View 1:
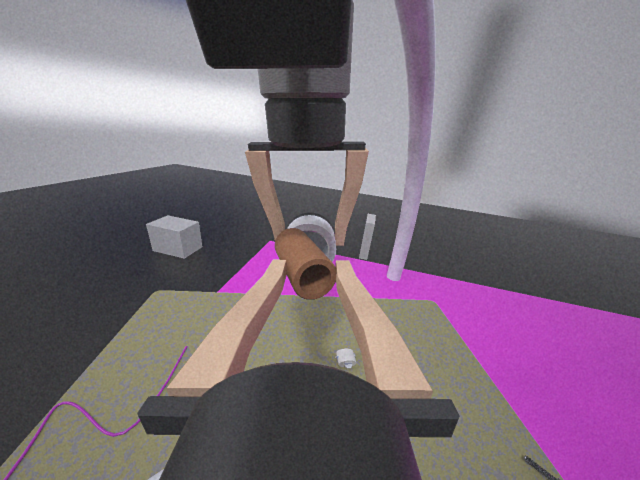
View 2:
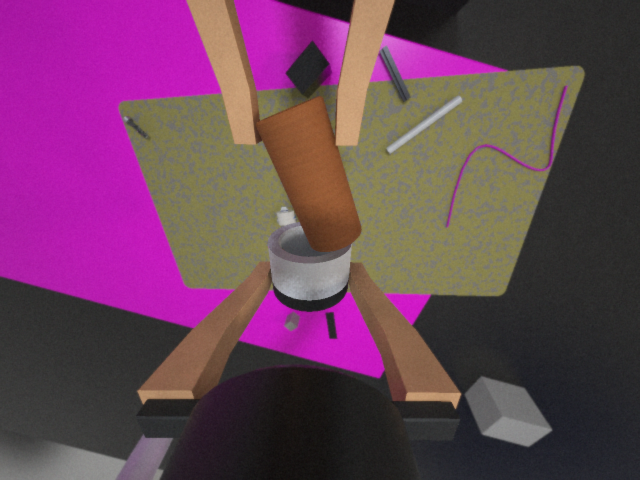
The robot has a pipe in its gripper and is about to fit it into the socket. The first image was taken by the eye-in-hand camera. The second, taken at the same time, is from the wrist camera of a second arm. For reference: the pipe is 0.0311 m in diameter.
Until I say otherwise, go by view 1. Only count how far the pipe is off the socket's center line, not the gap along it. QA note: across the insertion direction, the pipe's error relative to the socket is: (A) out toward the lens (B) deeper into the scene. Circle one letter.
A
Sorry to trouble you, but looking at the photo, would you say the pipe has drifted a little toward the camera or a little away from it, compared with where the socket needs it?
toward
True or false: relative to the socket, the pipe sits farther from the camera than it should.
False
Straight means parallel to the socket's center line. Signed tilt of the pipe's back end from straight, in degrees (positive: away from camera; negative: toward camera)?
-7.1°
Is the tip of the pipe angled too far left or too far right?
Too far left
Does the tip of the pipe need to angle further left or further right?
Further right
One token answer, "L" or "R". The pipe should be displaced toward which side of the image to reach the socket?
R
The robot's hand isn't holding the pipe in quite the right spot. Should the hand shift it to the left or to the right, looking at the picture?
It should shift it to the right.
